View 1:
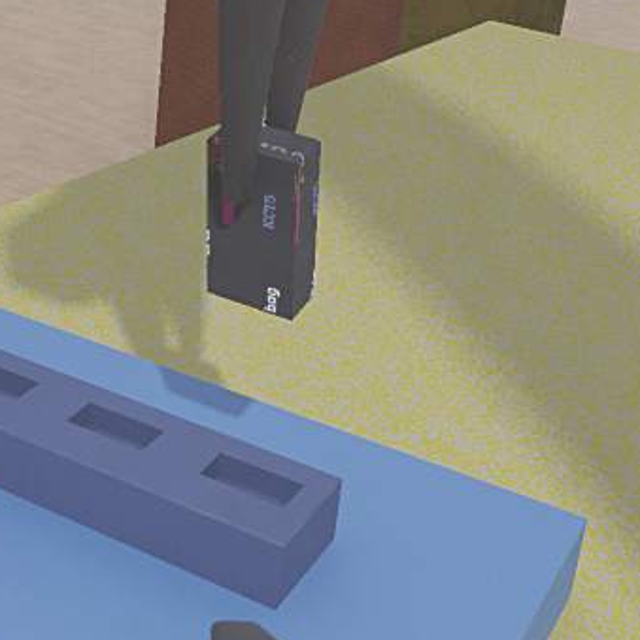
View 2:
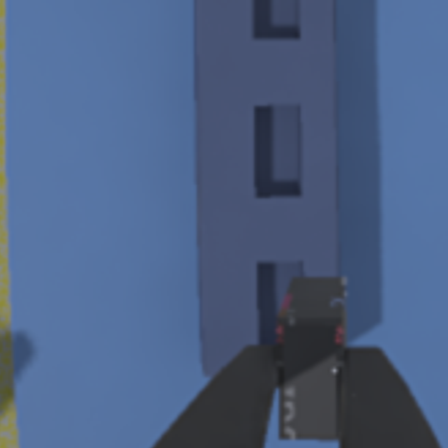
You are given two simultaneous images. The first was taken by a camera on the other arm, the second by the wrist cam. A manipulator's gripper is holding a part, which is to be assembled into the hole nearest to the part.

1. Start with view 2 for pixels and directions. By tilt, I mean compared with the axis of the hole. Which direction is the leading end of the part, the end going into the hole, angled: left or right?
right

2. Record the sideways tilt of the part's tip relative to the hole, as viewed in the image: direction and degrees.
Right, 11°

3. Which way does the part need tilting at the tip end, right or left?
Left

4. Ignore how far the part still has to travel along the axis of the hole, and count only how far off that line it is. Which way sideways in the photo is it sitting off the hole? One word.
right

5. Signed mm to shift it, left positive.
2 mm

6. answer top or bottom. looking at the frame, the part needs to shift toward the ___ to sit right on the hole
bottom

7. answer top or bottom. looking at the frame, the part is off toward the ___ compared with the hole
top
